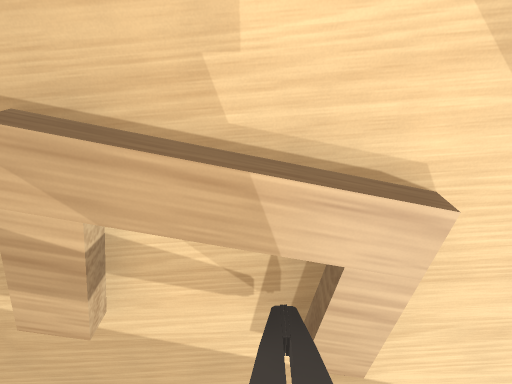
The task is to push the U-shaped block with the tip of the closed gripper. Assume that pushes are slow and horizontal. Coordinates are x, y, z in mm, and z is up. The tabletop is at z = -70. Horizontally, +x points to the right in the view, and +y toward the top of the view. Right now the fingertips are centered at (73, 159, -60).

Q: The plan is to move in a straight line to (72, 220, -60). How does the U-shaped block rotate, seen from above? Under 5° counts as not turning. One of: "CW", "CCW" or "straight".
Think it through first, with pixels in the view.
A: The push goes from (282, 313) to (284, 178).
In the view, it goes mostly up.
The center of mass is at (219, 244). Projected to the push's height, it's at (218, 248).
The push's line passes right of the center of mass.
Pushing up, right of the center of mass, turns it counterclockwise.
Answer: CCW
